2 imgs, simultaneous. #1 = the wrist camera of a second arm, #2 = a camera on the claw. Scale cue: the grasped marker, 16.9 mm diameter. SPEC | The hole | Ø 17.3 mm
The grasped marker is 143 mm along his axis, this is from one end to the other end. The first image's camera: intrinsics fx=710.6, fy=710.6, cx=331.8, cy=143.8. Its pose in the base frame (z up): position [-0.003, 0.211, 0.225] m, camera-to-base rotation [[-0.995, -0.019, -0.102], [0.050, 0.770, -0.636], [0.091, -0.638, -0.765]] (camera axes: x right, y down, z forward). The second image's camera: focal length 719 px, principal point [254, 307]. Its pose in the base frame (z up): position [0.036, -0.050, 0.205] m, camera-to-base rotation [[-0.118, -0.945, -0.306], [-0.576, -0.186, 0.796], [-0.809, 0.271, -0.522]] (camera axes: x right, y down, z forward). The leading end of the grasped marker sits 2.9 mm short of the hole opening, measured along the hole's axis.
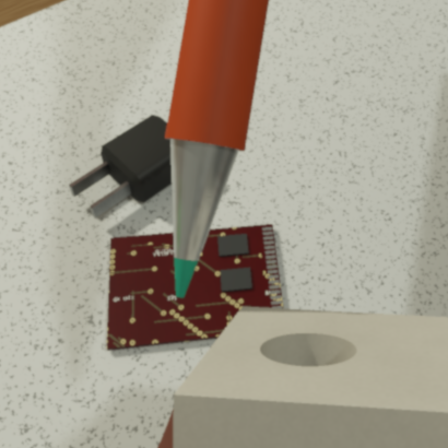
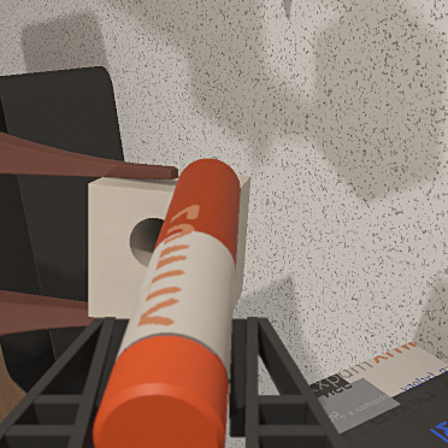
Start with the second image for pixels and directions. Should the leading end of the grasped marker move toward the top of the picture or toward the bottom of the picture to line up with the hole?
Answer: Down
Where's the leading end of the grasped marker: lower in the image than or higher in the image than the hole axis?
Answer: Higher
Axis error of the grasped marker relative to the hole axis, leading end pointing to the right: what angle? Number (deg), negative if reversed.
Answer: -7
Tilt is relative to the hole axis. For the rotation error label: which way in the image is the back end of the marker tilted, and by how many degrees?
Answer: Right, 7°
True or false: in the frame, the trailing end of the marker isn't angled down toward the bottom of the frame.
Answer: False
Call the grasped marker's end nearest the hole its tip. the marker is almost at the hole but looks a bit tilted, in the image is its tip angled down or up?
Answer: its tip is angled up.
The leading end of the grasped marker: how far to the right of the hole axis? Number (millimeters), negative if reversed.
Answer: 20.7
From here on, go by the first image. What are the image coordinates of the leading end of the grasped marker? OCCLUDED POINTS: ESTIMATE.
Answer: [179, 296]
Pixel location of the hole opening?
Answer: [308, 348]
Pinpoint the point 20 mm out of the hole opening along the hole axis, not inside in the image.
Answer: [311, 237]
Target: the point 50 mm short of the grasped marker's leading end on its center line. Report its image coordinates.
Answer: [218, 61]
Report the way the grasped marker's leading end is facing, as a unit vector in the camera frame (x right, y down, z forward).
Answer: [-0.15, 0.99, -0.07]
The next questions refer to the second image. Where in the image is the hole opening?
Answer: [155, 243]
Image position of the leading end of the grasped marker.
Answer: [214, 159]
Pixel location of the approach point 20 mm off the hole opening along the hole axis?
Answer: [137, 259]
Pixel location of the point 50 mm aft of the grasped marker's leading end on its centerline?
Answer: [204, 211]
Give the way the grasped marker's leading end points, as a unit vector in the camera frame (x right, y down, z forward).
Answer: [0.00, -0.44, 0.90]
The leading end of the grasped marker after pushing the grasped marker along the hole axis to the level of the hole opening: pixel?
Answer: [216, 157]
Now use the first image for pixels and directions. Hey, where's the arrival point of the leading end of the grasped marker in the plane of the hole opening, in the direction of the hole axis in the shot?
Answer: [179, 310]
